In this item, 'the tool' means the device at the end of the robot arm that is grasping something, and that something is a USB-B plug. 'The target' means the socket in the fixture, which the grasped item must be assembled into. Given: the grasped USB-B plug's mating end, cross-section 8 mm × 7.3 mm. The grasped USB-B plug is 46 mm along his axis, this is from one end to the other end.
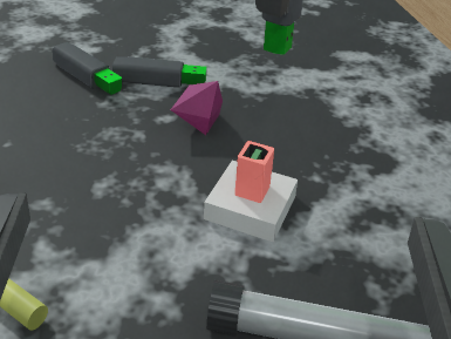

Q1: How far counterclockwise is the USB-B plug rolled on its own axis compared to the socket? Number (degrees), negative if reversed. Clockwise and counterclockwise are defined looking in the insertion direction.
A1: -9

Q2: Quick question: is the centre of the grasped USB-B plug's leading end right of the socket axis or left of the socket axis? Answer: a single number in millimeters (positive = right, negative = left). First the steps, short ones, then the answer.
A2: Lower end at x=278, y=48, socket at x=256, y=152
Gap along the axis ≈ 42.4 mm
Pushed straight in, it lands at x=267, y=150
Its miss has a component of 10.5 px right
Scale that way ≈ 2.72 px/mm
Offset = 10.5 / 2.72 = 3.9 mm
=> 3.9

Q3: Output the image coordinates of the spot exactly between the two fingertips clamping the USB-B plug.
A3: x=284, y=2

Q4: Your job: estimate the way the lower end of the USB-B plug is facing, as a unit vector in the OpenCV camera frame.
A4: [-0.03, 0.86, 0.51]

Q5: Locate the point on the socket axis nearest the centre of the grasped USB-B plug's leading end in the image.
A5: x=266, y=50
